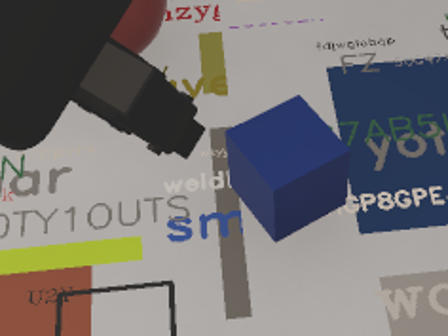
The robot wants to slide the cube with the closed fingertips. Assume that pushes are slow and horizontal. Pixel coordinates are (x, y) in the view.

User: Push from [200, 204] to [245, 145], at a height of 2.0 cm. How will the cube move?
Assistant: It slides, and turns clockwise by about 30° (seen from above).
